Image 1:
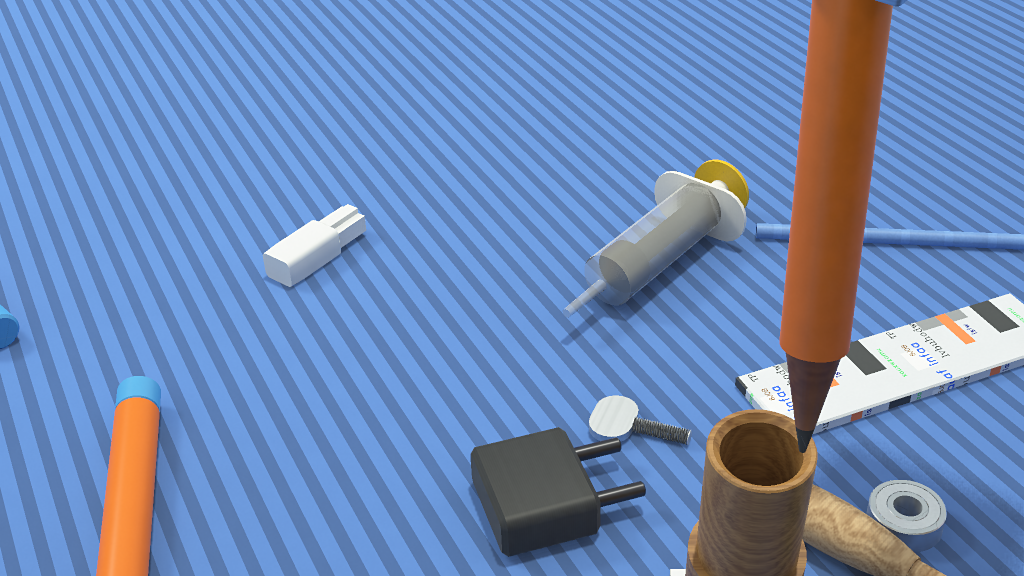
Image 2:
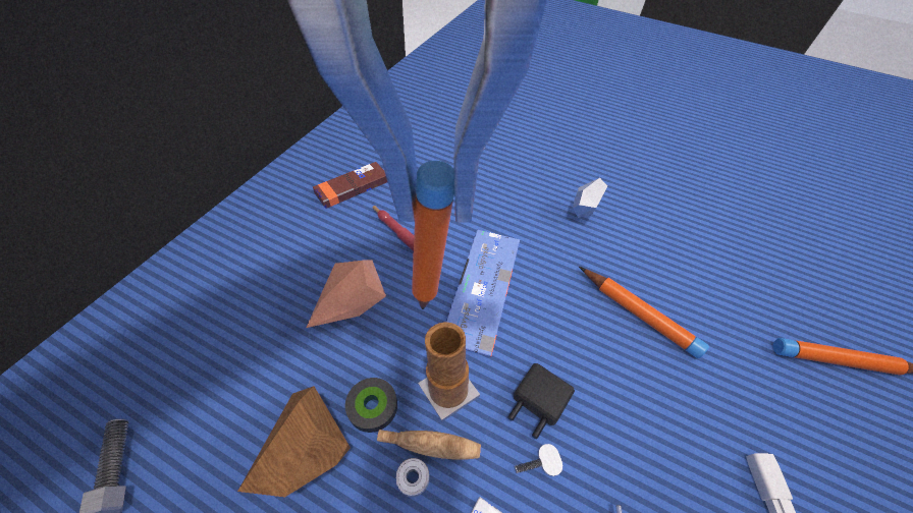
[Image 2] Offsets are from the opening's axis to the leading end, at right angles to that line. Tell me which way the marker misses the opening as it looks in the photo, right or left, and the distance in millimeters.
Left, 11 millimeters
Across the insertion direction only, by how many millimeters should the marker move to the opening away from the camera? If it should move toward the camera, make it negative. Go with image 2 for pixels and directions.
-11 mm
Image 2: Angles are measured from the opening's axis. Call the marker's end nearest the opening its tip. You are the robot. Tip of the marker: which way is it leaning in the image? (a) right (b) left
b
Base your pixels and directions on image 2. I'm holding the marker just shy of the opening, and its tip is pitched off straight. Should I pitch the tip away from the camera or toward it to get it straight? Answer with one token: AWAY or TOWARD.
TOWARD
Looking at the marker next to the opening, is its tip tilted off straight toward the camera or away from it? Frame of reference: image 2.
Its tip is tilted off away from the camera.
